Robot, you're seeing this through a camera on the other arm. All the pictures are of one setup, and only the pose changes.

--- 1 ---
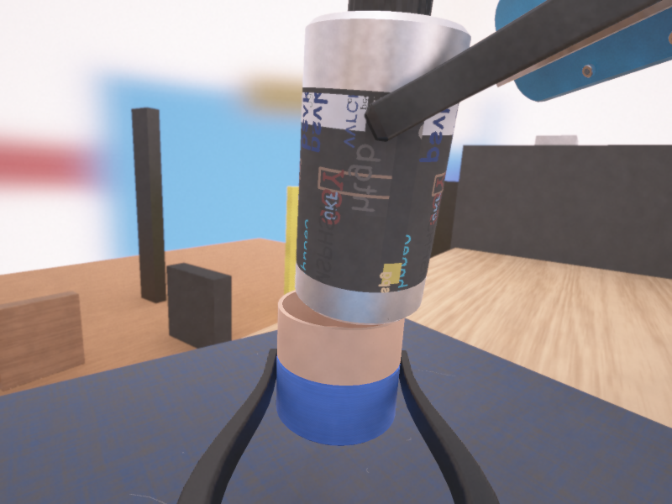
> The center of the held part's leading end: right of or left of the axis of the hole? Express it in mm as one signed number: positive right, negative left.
6

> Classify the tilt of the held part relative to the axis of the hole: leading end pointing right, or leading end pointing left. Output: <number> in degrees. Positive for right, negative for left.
-2
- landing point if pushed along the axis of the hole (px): (355, 315)
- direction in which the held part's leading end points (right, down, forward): [-0.07, 0.92, 0.39]

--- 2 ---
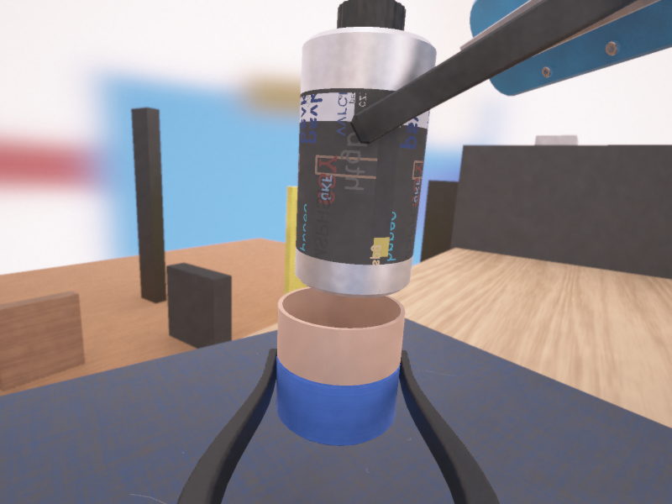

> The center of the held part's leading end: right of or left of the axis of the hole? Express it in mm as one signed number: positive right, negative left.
4

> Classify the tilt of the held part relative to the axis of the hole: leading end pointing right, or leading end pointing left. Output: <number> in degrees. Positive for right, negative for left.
-1
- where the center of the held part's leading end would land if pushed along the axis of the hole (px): (350, 302)
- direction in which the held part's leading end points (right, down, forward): [-0.05, 0.96, 0.27]

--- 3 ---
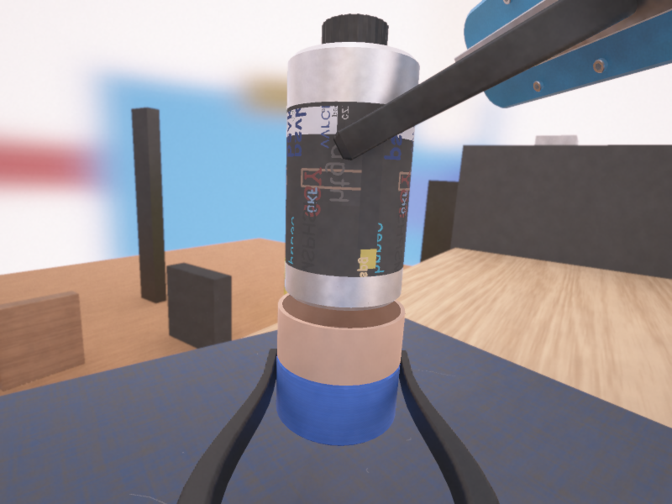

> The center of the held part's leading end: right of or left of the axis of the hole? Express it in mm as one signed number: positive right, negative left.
0

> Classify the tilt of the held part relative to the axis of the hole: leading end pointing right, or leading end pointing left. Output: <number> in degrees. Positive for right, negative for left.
1
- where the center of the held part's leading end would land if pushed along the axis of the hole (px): (341, 304)
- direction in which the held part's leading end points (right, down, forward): [-0.04, 0.97, 0.22]

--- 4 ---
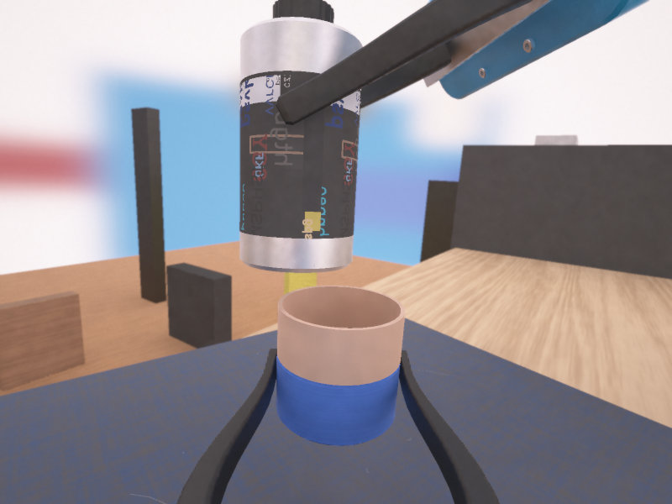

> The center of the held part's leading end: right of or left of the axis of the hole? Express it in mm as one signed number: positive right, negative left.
-21

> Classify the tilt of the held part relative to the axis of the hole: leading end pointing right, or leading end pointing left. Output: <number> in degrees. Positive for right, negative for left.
0
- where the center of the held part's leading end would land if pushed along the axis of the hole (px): (295, 295)
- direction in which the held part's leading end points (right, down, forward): [-0.04, 0.99, 0.16]

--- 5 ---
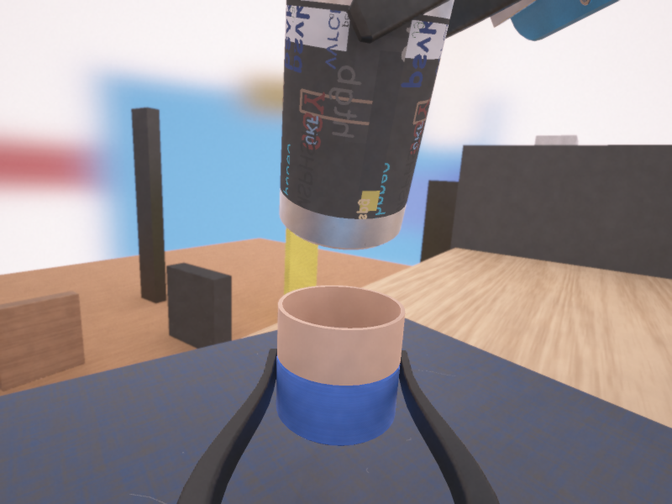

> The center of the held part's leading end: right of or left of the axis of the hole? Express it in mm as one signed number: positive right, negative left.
-3

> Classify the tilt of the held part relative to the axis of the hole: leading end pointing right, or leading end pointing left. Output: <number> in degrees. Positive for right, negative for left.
-4
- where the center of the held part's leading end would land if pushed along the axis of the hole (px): (335, 304)
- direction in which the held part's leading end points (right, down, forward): [-0.10, 0.84, 0.54]

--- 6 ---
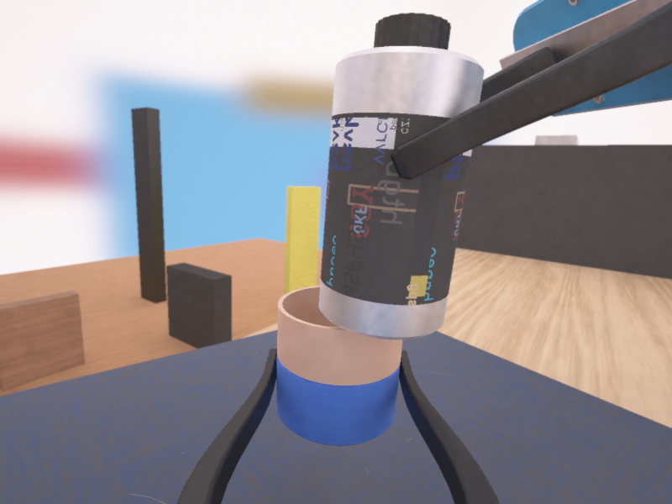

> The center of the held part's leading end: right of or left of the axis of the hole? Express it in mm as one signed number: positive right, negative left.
16

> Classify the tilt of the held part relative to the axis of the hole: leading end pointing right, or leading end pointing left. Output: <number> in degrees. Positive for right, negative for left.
-2
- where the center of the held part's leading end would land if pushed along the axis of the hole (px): (379, 316)
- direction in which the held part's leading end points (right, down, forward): [-0.07, 0.97, 0.25]
